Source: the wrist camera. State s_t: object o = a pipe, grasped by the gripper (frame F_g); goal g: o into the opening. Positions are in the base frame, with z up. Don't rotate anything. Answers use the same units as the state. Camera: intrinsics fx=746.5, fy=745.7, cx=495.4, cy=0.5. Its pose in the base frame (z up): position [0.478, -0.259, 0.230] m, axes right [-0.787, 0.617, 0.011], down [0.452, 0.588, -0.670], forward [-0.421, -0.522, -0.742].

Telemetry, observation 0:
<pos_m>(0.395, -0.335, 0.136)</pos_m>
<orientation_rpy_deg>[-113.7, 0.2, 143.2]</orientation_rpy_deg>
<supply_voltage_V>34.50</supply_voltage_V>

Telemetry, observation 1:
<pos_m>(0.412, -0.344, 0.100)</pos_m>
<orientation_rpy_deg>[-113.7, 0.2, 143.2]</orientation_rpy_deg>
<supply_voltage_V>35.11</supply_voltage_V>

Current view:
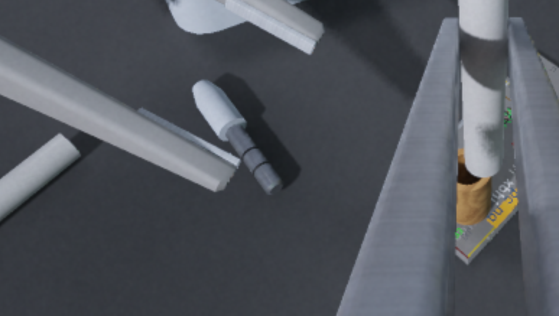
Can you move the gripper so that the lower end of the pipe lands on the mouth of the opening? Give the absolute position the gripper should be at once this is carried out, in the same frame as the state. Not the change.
(0.410, -0.355, 0.077)
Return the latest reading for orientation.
[-113.7, 0.2, 143.2]
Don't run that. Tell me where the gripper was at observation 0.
(0.395, -0.335, 0.136)
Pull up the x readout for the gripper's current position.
0.412
